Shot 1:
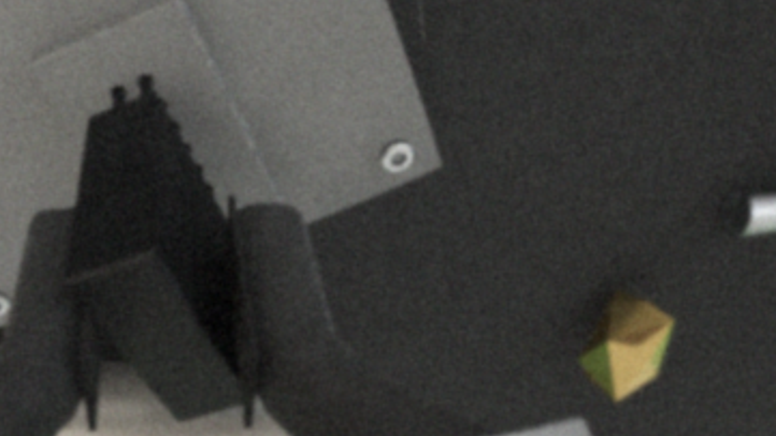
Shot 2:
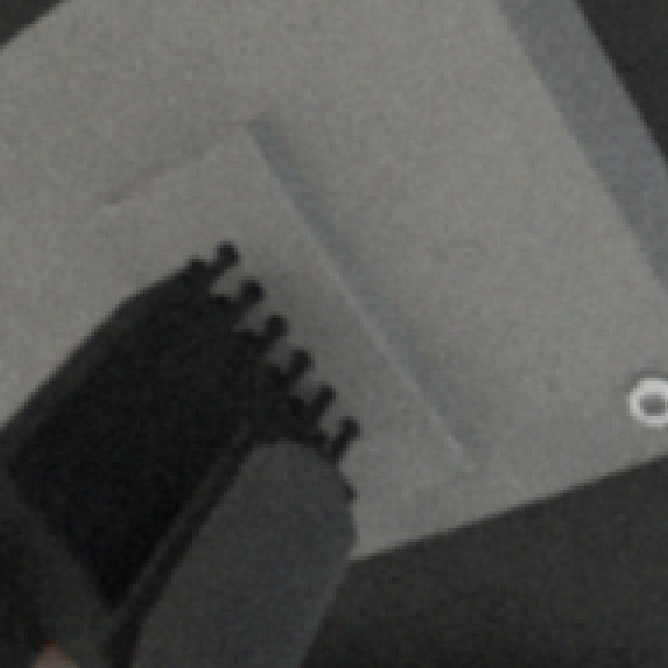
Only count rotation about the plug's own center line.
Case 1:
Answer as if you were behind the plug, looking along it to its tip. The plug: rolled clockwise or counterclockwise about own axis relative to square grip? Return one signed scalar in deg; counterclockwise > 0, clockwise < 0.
24

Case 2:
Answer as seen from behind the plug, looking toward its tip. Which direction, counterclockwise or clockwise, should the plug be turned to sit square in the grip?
clockwise
